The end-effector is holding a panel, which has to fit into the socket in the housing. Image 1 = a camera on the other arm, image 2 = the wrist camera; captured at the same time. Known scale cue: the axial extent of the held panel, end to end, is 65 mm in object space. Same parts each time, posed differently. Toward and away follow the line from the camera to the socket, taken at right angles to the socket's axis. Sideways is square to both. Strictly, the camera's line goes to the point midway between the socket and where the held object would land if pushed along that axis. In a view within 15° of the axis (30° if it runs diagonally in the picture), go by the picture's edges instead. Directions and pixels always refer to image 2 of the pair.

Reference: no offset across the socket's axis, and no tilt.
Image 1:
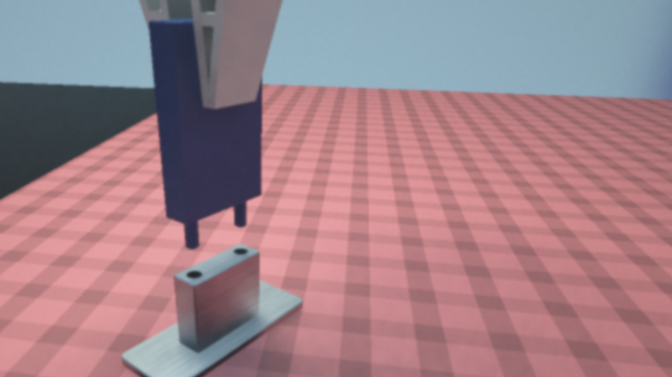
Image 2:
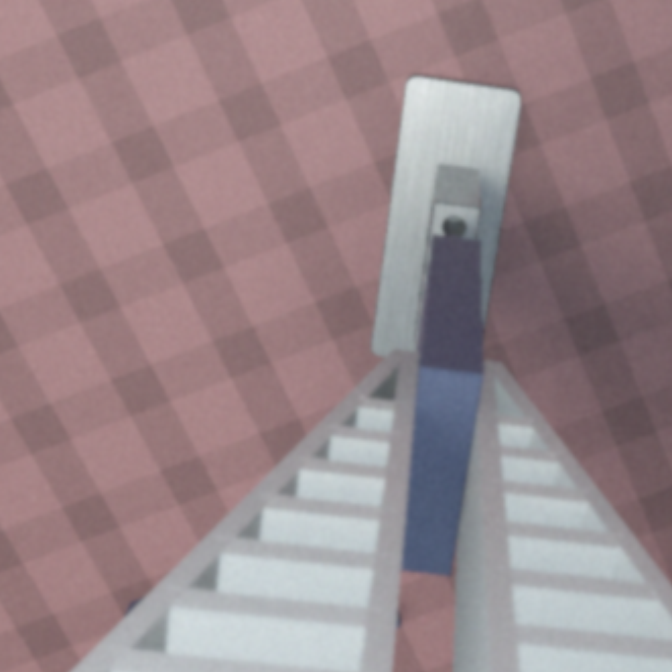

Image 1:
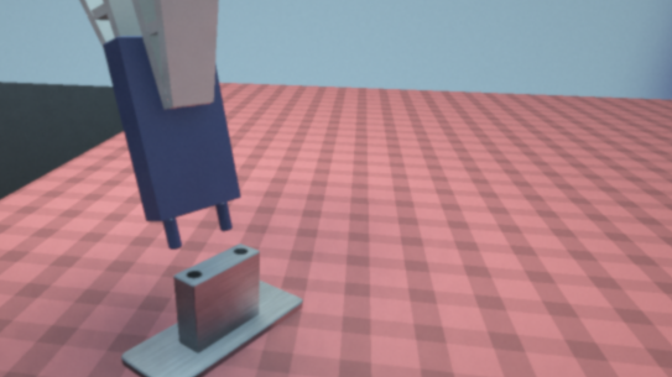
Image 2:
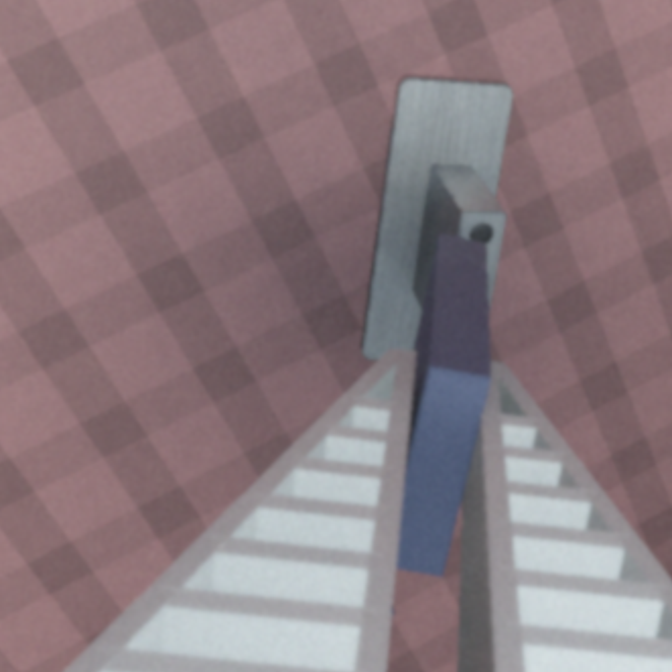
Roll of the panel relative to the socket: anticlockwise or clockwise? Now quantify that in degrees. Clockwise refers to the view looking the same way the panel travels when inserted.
clockwise, 4 deg
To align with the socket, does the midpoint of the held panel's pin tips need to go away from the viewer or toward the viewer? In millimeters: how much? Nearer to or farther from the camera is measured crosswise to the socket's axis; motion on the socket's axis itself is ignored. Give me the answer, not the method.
away, 4.7 mm
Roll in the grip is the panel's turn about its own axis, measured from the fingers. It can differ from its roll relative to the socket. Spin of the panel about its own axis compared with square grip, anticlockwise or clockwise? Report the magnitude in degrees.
clockwise, 4 deg
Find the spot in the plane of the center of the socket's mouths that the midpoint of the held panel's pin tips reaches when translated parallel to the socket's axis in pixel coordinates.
(438, 281)
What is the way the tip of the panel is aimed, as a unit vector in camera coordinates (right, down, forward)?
[-0.04, -0.25, 0.97]

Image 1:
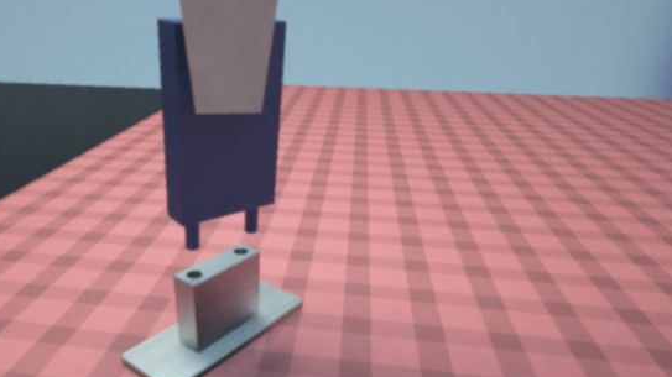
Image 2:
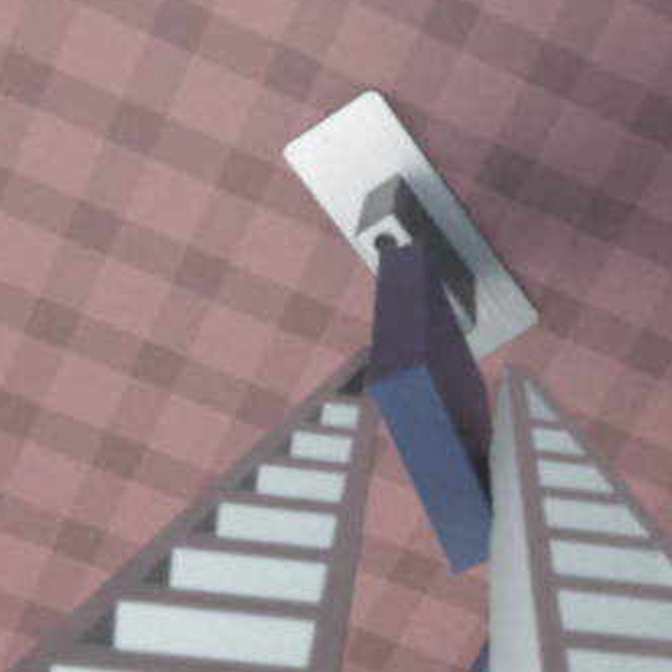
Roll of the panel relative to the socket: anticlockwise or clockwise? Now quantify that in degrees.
clockwise, 13 deg
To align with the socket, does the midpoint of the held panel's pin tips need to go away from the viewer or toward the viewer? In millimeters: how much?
away, 1.3 mm
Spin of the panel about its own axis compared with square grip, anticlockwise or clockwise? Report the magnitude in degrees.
anticlockwise, 29 deg
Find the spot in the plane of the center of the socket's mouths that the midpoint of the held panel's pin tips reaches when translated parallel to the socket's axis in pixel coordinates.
(433, 279)
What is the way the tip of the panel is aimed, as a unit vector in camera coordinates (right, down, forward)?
[-0.09, -0.23, 0.97]

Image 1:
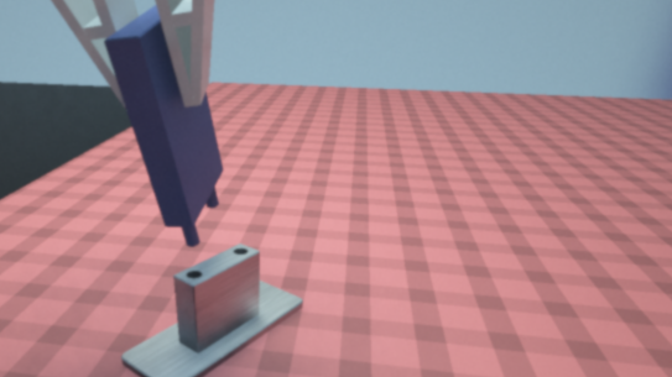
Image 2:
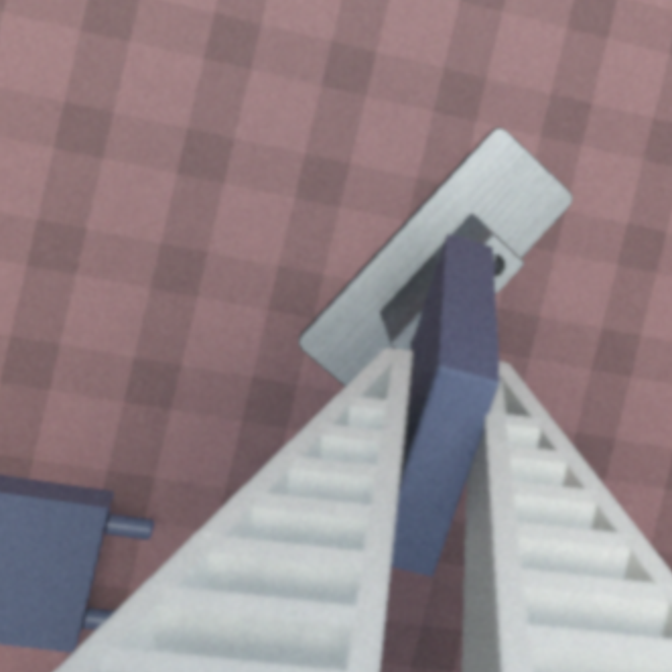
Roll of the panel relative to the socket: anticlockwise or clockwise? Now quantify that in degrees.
anticlockwise, 28 deg
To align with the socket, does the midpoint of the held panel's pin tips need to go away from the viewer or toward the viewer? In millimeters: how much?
away, 6.8 mm
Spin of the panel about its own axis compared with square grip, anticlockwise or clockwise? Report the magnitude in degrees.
clockwise, 9 deg
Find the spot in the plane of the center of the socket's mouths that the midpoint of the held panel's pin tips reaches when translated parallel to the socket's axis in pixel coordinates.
(437, 281)
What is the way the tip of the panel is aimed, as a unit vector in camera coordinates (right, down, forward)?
[-0.04, -0.25, 0.97]

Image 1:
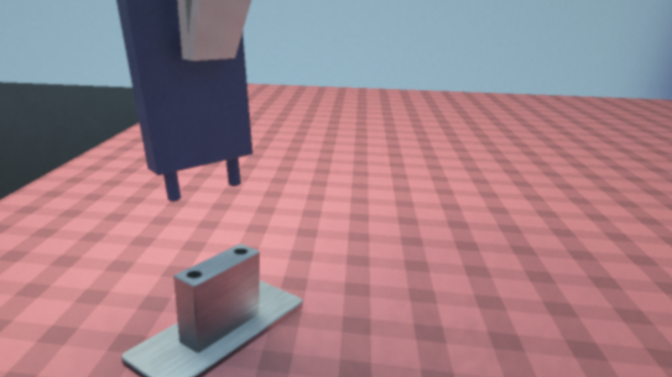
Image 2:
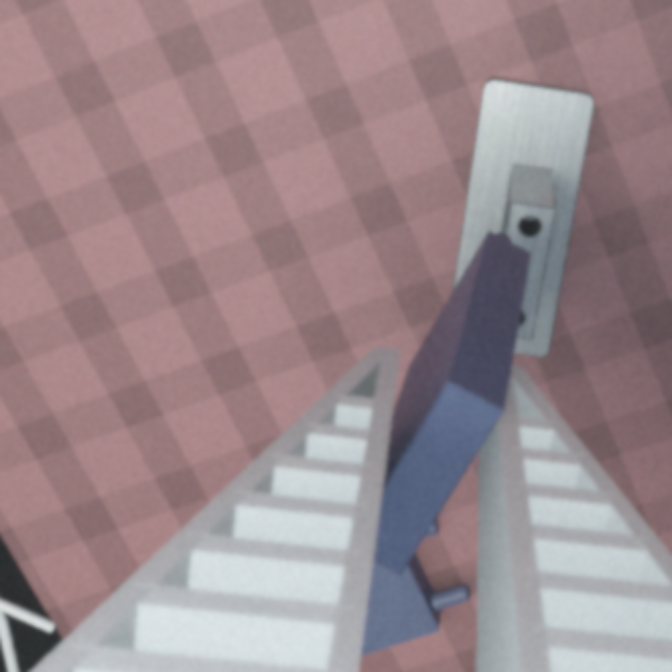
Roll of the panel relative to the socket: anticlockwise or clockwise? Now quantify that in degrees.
clockwise, 20 deg
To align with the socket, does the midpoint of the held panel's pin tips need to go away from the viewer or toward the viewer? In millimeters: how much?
away, 6.2 mm
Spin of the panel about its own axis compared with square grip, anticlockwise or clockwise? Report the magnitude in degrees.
clockwise, 19 deg
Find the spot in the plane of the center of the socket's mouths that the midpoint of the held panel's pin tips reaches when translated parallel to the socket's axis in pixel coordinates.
(479, 244)
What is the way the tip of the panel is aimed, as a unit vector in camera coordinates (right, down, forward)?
[0.09, -0.30, 0.95]
